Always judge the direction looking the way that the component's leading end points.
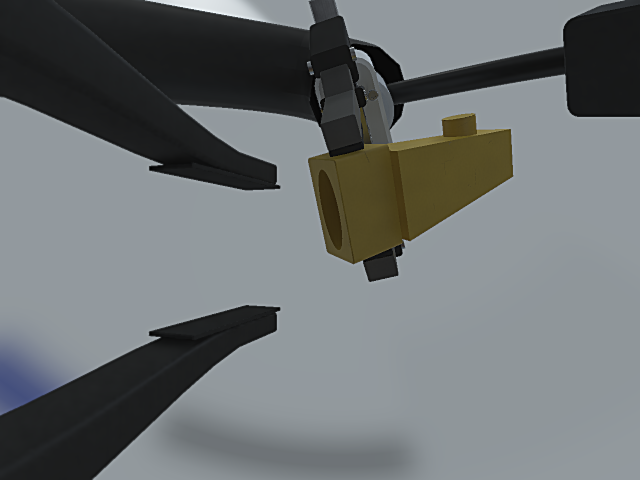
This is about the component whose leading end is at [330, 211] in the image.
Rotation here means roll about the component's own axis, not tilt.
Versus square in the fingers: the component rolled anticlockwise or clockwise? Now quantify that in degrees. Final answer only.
2.4° clockwise
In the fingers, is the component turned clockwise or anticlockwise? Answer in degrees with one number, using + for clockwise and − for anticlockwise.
2.4
